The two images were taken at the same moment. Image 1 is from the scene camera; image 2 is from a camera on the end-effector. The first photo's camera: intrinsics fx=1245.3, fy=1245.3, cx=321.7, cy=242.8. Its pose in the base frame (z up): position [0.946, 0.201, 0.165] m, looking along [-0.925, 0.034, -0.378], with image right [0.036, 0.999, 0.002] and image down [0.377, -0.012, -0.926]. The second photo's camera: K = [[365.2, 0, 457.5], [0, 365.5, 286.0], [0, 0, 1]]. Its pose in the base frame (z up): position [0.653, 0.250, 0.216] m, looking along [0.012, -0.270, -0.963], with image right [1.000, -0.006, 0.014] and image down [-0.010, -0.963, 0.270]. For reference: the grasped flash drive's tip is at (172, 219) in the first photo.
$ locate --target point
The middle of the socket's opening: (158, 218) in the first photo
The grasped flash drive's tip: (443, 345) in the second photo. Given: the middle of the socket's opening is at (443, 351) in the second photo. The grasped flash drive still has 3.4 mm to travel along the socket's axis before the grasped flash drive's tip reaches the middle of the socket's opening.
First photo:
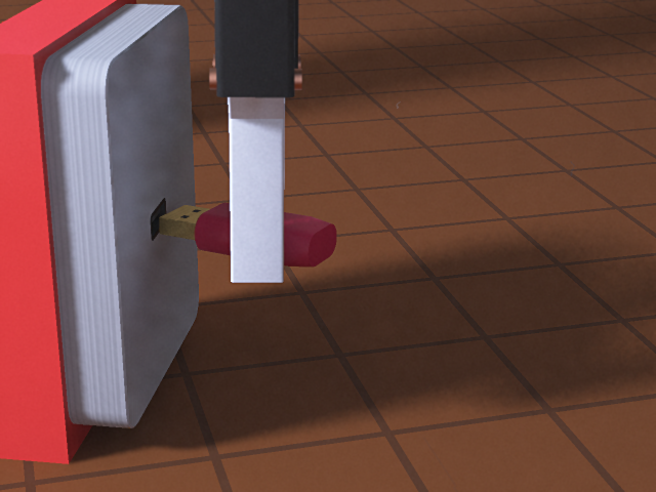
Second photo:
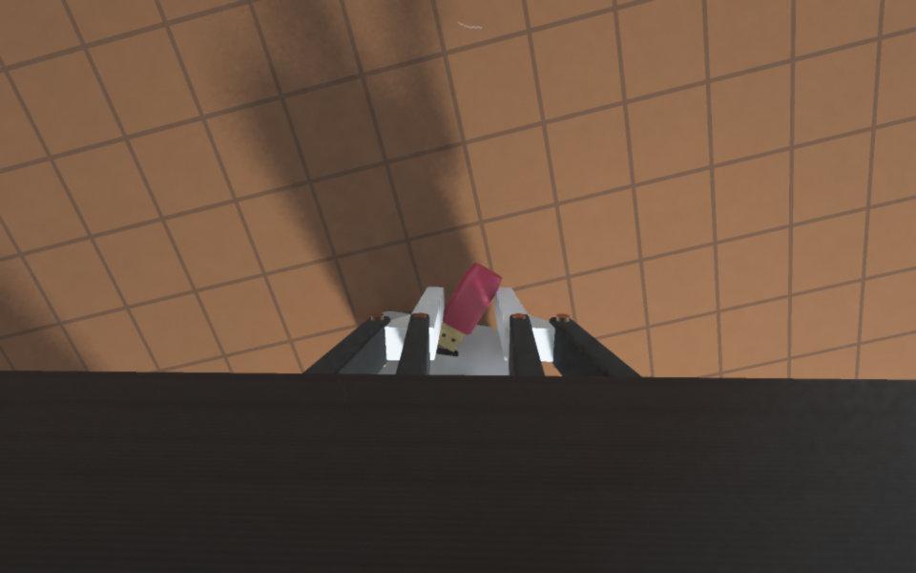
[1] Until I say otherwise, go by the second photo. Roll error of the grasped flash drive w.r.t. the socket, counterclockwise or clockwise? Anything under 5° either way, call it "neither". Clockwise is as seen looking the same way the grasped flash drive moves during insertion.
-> neither

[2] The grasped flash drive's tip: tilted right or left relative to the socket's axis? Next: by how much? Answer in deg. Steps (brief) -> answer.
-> Tip at (443, 345)
30 mm back along its center line: (473, 294)
If it were straight, that would be at (453, 287)
The difference has a component of 21.1 px right
At about 2.12 px/mm, that's 21.1 / 2.12 = 10.0 mm
Its rear end leans asin(10.0 / 30) = 19° that way, so its tip points left
Answer: Left, 19°

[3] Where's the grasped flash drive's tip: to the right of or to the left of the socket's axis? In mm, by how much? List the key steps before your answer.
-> Tip at (443, 345), socket at (443, 351)
Gap along the axis ≈ 3.4 mm
Pushed straight in, it lands at (442, 351)
Its miss has a component of 1.8 px left
Scale that way ≈ 2.02 px/mm
Offset = 1.8 / 2.02 = 0.9 mm
Answer: Left, 0.9 mm
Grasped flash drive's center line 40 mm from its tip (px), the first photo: (310, 242)
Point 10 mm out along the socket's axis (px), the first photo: (196, 221)
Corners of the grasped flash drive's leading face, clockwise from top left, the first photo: (158, 217), (184, 204), (185, 220), (159, 234)
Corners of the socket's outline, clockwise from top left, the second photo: (431, 347), (456, 351), (456, 355), (431, 351)
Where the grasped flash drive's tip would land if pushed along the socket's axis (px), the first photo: (159, 218)
